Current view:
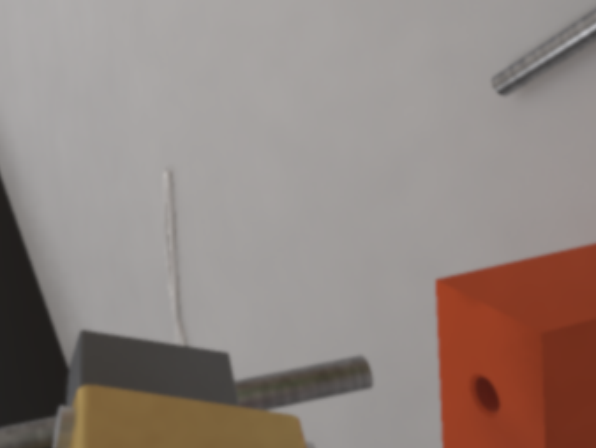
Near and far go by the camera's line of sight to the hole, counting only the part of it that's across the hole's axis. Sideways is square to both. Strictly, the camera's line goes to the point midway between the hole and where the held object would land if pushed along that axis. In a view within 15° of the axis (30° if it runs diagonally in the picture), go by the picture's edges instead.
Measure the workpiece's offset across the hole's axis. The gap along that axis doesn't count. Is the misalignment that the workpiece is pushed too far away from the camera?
Yes
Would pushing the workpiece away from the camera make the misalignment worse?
Yes
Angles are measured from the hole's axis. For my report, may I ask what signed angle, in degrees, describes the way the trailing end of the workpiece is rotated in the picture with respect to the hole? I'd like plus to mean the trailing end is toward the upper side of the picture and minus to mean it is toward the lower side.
+2.8°
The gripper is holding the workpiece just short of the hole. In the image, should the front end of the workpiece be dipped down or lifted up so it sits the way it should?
up
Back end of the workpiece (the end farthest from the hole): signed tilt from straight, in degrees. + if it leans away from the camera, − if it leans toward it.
8.2°
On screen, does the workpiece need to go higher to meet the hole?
No
